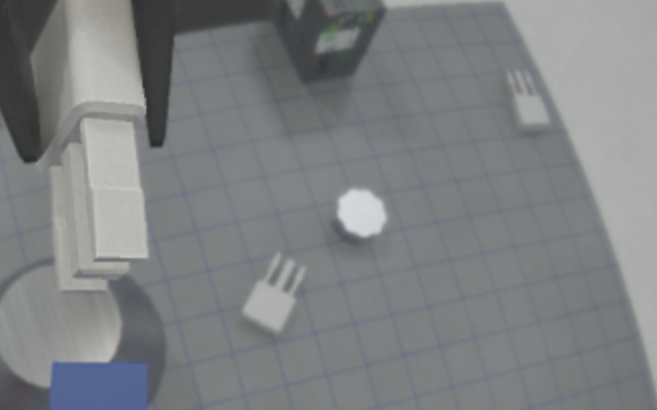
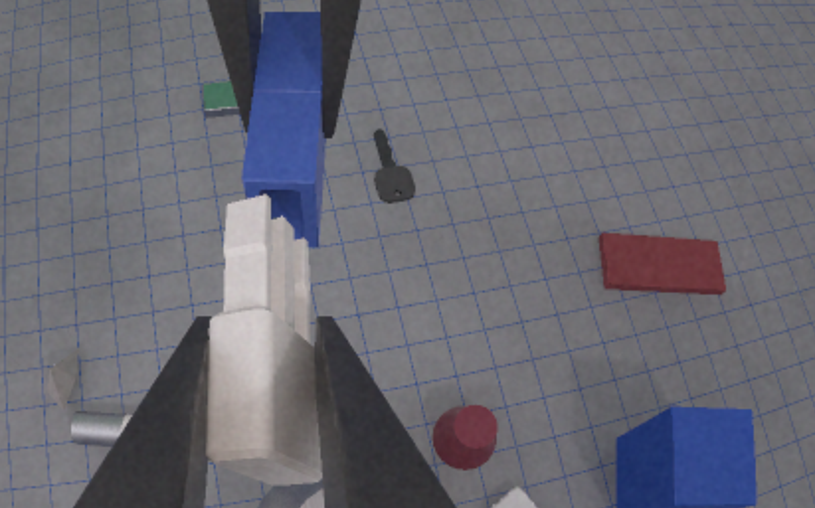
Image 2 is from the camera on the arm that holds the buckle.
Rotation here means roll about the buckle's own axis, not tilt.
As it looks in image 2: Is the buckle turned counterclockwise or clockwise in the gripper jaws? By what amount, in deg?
counterclockwise, 25.2°
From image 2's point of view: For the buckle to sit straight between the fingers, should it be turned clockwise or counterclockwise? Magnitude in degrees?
clockwise, 25.2°
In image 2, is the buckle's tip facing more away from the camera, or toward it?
away
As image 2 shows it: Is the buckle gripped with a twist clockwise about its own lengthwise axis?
no
